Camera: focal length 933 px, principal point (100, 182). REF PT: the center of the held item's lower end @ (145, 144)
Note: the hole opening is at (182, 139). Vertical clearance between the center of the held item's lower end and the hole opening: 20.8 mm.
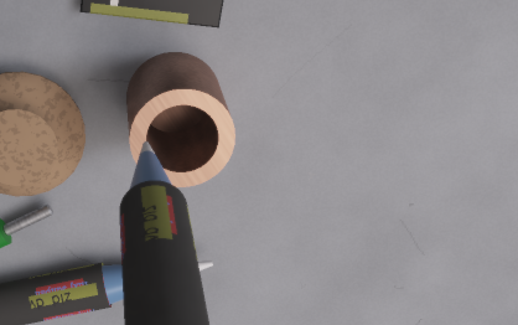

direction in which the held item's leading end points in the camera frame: [0.00, -0.45, 0.89]
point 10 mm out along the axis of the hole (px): (185, 152)
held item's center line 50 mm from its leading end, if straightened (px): (156, 231)
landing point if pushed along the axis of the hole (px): (142, 116)
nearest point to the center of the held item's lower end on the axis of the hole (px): (188, 168)
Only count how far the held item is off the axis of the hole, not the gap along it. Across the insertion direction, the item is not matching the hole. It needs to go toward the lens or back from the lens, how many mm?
Back from the lens, 9 mm.
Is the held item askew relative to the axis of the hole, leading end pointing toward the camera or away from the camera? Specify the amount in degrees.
toward, 2°
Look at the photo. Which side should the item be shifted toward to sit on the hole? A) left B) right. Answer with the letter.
B
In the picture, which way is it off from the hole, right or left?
left
